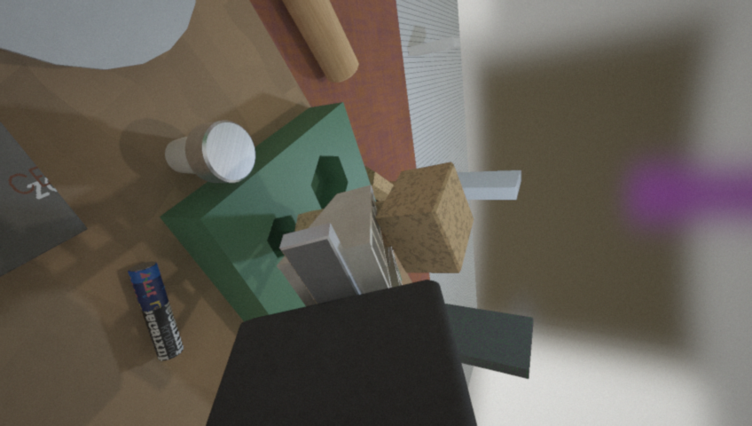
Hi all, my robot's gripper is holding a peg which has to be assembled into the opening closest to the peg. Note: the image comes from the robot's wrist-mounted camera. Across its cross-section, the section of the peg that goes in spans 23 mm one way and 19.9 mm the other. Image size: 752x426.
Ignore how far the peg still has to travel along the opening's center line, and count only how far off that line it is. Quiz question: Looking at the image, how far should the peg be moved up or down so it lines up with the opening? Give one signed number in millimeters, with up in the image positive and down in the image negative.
-4 mm
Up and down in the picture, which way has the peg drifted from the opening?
Up
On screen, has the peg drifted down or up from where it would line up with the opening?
Up
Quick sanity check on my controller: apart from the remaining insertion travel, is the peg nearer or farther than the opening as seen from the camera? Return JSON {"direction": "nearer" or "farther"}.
{"direction": "farther"}
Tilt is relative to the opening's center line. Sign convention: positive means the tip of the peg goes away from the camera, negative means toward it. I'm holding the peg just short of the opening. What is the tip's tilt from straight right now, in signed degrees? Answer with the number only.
6
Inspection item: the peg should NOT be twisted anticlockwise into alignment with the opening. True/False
True
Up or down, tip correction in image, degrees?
Up 7°
